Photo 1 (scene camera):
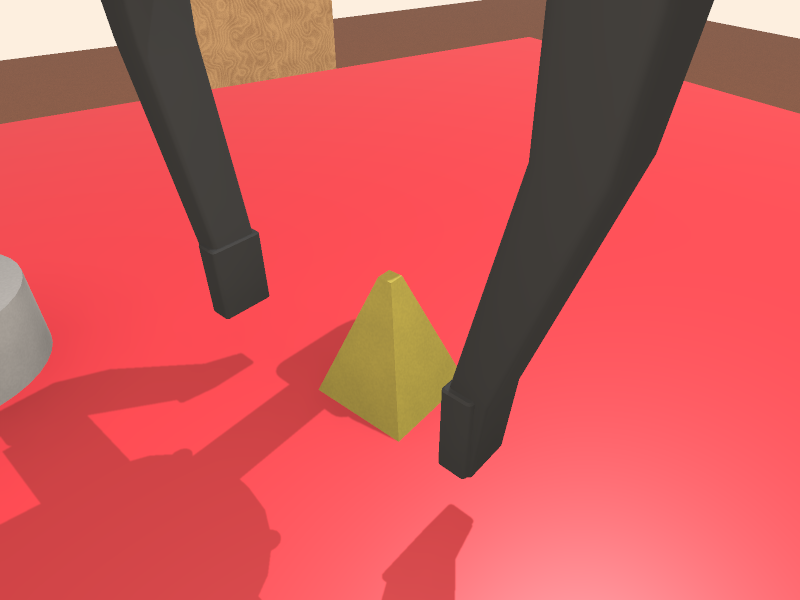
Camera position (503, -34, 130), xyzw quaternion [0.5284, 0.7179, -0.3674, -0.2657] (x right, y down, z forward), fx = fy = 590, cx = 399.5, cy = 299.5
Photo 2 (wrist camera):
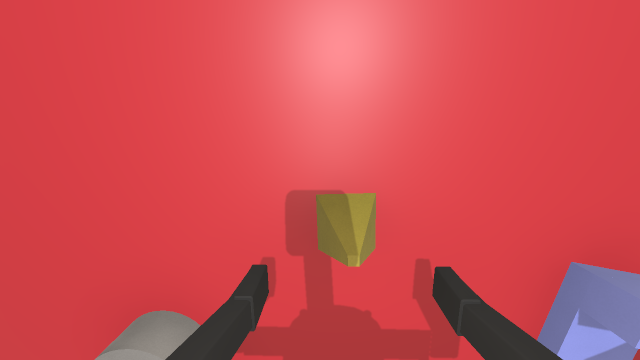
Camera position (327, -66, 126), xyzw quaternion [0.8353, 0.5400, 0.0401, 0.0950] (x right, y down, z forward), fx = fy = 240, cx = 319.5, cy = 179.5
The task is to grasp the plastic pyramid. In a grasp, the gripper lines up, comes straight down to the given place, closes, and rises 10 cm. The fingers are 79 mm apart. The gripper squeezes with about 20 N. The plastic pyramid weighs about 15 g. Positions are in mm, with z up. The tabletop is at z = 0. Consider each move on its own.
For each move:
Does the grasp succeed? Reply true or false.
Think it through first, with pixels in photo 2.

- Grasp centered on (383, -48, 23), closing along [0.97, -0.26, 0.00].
Open fingertips: (407, 140) and (423, 303)
Their height above the table: 23 mm
Way in: clear.
Between the pads: nothing. They close 15 mm to the side of it.
Answer: false

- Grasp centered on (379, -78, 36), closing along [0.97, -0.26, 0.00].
Open fingertips: (338, 166) and (365, 341)
Their height above the table: 36 mm
Way in: clear.
The fingers overlap it by 4 mm from their tips.
Width at the pads: 7 mm
Once gripped, the pads press on it about 20° from head-on.
Weight: about 15 g
Center of mass: (347, 230), 0 mm horizontally from the middle of where it's gripped
The pads can hold that.
Answer: true

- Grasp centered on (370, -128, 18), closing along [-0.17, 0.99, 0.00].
Open fingertips: (190, 298) and (315, 221)
Their height above the table: 18 mm
Way in: a finger hits the plastic pyramid at (337, 237).
Answer: false

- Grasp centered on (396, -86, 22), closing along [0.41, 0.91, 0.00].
Open fingertips: (268, 279) and (433, 281)
Their height above the table: 22 mm
Way in: clear.
Between the pads: nothing. They close 5 mm to the side of it.
Answer: false

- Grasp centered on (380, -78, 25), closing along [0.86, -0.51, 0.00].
Open fingertips: (341, 322) and (365, 163)
Their height above the table: 25 mm
Way in: clear.
The fingers overlap it by 16 mm from their tips.
Width at the pads: 16 mm
Once gripped, the pads press on it about 20° from head-on.
Weight: about 15 g
Center of mass: (347, 230), 1 mm horizontally from the middle of where it's gripped
The pads can hold that.
Answer: true

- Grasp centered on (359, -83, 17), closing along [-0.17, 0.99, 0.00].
Open fingertips: (257, 250) and (395, 163)
Their height above the table: 17 mm
Way in: clear.
The fingers overlap it by 7 mm from their tips.
They meet a corner or a slope.
That's too steep for friction to hold.
Answer: false
